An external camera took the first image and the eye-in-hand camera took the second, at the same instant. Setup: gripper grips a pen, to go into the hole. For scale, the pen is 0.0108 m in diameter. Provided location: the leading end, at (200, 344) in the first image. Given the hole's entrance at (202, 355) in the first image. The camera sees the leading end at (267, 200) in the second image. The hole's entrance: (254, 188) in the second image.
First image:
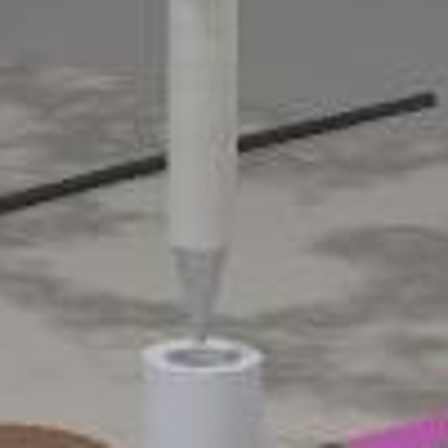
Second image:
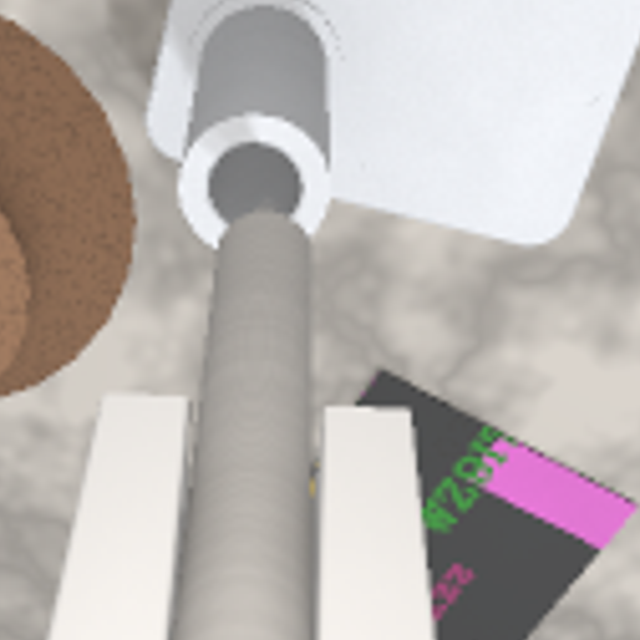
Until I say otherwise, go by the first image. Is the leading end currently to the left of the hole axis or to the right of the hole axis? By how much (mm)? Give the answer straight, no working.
0 mm
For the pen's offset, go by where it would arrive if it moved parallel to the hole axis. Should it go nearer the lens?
No
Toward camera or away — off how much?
2 mm toward the camera.
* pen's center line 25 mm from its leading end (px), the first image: (201, 182)
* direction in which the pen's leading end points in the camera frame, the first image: [-0.01, 1.00, 0.02]
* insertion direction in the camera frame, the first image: [-0.01, 1.00, 0.02]
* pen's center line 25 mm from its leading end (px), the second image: (262, 291)
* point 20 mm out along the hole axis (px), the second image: (249, 258)
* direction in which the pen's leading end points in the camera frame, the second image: [0.05, -0.55, 0.83]
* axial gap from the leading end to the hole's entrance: 2 mm
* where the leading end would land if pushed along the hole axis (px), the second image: (268, 193)
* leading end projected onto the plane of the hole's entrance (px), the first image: (199, 358)
